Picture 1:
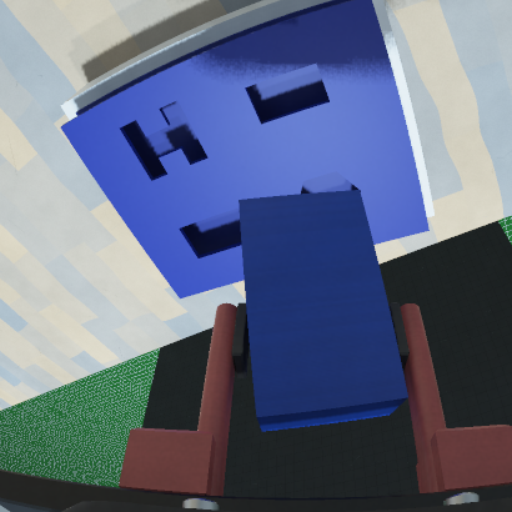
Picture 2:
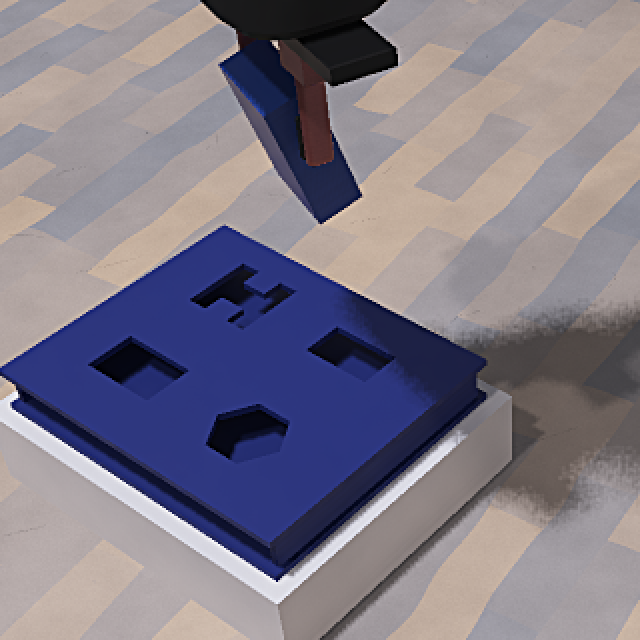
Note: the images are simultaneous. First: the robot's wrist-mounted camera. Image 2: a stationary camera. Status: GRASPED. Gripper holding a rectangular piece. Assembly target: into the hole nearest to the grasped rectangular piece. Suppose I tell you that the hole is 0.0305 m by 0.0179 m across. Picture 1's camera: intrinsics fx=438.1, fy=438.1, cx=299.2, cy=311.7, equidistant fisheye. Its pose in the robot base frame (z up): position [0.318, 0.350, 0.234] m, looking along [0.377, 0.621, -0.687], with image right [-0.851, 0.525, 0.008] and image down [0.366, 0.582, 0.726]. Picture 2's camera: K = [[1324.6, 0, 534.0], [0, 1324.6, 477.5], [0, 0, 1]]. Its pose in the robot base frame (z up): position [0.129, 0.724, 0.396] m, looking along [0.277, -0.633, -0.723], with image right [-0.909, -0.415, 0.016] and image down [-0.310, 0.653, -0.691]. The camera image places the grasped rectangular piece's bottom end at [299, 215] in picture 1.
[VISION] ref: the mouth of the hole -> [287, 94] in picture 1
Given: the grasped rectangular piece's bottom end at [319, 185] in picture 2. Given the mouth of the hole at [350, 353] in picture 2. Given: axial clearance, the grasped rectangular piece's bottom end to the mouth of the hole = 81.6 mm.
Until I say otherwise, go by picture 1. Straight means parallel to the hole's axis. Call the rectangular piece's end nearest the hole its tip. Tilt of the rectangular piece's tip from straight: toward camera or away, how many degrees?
Toward, 19°
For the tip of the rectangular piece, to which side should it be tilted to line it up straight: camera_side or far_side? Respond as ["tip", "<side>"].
["tip", "far_side"]
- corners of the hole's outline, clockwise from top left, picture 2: [306, 349], [337, 326], [395, 357], [364, 382]
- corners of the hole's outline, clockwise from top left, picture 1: [244, 87], [316, 63], [330, 101], [261, 124]
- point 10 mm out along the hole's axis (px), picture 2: [348, 333]
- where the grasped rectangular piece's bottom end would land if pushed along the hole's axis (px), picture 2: [341, 365]
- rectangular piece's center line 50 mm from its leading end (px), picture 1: [328, 406]
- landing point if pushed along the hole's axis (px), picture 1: [297, 108]
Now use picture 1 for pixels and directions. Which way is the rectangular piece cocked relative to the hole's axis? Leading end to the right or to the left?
left
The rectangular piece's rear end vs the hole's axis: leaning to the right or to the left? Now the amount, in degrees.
right, 7°
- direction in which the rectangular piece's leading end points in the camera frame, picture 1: [-0.13, -0.90, 0.41]
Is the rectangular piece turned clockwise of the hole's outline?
Yes.
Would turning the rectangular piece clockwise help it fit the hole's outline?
No.
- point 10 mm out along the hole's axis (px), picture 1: [287, 102]
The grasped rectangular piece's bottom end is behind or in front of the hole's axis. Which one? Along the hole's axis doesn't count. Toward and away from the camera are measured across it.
behind
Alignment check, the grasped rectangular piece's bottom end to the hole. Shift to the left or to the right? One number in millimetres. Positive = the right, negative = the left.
-4
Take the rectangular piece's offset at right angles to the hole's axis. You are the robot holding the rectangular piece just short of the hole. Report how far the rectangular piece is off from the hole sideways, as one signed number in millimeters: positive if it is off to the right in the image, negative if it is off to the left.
+4 mm
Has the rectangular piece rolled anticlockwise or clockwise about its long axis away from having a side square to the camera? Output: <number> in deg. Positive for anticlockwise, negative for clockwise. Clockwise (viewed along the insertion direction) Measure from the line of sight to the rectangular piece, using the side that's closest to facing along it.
-7
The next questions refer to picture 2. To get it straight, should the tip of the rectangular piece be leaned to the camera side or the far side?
Lean it 14° to the camera side.
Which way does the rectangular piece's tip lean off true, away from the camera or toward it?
Away
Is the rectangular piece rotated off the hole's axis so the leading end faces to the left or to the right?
right
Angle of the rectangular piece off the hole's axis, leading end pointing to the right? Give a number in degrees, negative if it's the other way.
14
